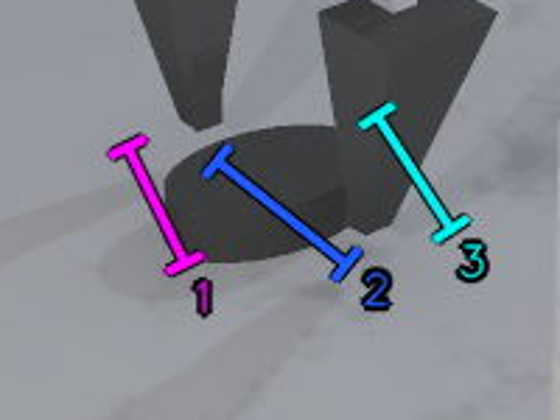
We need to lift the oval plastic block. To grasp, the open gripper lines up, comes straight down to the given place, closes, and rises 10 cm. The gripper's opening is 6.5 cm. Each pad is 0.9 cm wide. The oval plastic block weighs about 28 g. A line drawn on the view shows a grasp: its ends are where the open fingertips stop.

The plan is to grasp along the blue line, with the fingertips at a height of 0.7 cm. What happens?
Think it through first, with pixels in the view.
Open fingertips: (217, 161) and (346, 264)
Way in: clear.
The fingers overlap it by 0.8 cm from their tips.
Width at the pads: 4.0 cm
Once gripped, the pads press on it head-on.
Weight: about 28 g
Center of mass: (267, 192), 0.2 cm horizontally from the middle of where it's gripped
The pads can hold that.
Answer: It's held firmly, and lifts cleanly.
